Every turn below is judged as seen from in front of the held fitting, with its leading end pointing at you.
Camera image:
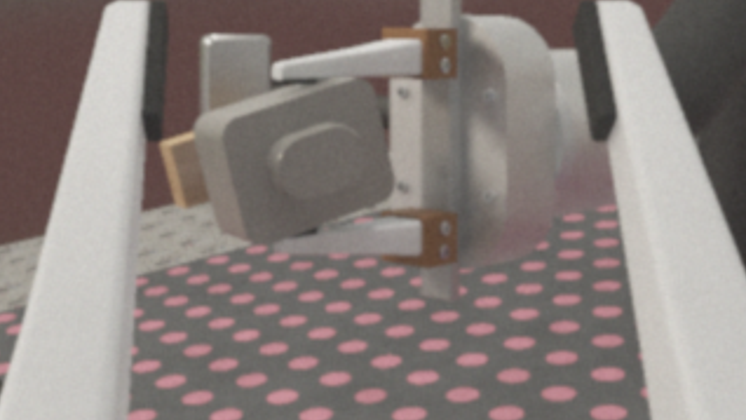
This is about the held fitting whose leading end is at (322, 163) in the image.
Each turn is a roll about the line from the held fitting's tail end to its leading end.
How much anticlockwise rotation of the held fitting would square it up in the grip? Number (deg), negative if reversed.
-15
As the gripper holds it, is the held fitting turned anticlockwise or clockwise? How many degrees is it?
15° anticlockwise
